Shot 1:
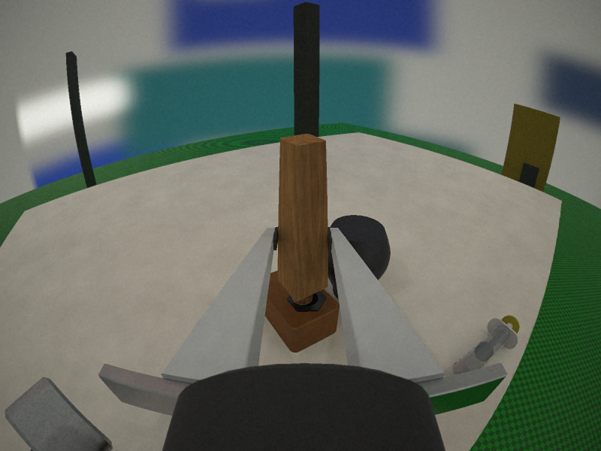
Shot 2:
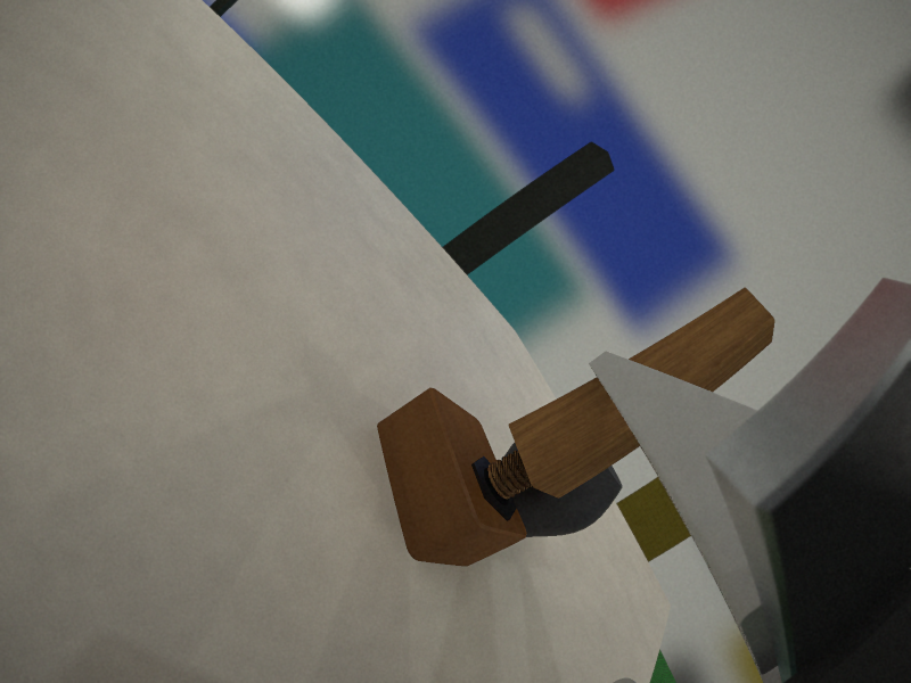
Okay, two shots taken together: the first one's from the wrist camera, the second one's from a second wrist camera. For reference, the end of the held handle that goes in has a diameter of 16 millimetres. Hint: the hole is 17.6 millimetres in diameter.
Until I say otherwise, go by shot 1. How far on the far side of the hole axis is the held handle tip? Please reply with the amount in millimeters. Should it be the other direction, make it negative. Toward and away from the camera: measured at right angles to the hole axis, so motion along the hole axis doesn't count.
-3
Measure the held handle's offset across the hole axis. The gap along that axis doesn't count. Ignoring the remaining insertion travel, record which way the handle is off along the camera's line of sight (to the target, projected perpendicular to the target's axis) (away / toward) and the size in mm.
Toward, 3 mm
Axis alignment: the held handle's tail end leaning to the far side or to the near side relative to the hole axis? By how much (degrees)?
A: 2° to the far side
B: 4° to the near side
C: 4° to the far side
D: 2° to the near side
B
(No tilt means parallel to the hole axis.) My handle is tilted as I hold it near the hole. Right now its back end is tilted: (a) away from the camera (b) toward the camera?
b
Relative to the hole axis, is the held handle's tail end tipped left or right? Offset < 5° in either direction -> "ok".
ok
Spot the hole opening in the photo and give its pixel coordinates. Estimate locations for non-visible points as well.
(306, 297)
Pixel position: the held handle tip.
(302, 297)
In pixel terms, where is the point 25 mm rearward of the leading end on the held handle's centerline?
(302, 273)
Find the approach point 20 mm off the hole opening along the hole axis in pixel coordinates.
(307, 278)
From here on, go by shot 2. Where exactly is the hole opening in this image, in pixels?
(496, 486)
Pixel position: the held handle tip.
(498, 481)
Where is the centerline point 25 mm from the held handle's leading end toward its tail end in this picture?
(554, 451)
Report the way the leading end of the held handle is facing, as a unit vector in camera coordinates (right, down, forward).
[-0.79, 0.55, 0.27]
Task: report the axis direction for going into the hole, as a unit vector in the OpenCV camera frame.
[-0.80, 0.57, 0.21]
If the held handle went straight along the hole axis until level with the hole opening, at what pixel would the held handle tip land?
(491, 485)
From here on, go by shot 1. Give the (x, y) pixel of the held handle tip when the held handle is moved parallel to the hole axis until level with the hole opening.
(302, 300)
